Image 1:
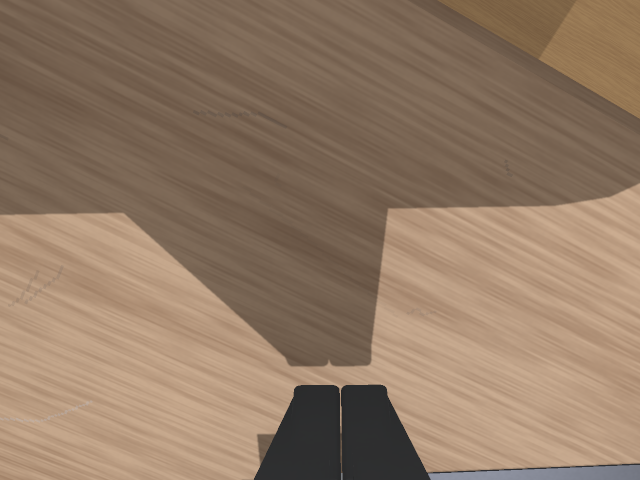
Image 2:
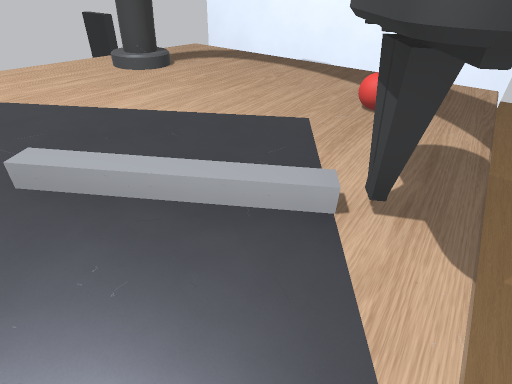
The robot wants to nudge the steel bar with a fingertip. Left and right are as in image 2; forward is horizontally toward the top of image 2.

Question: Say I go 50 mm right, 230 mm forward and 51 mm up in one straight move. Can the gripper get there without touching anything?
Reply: Yes
